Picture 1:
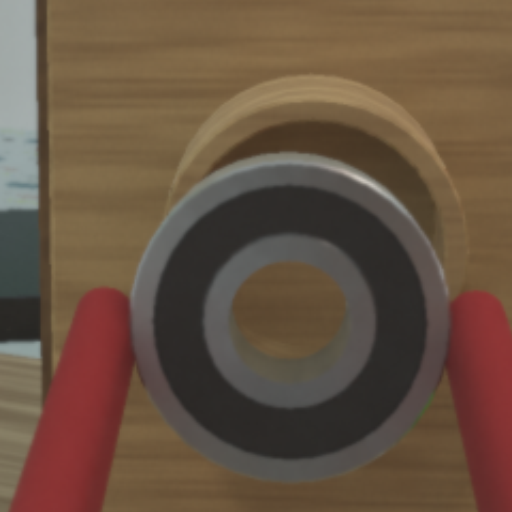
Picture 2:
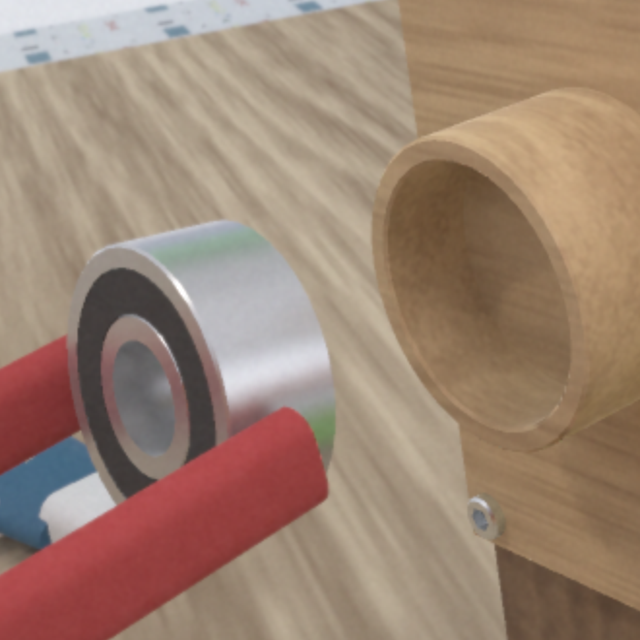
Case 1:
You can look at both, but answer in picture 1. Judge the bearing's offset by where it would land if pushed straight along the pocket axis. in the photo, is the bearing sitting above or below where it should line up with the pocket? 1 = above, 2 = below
1

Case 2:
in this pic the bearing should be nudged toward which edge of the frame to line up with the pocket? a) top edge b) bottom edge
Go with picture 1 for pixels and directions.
b

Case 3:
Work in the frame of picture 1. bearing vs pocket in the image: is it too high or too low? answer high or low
high

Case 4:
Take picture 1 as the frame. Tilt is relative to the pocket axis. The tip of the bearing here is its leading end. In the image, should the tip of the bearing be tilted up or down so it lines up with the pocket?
up

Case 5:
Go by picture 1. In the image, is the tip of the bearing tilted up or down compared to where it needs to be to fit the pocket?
down

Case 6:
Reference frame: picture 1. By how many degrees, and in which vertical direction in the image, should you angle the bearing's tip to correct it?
7° up

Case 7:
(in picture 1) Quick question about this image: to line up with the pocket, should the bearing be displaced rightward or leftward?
It should be displaced rightward.

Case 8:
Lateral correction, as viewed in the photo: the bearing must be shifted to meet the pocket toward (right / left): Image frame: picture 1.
Right
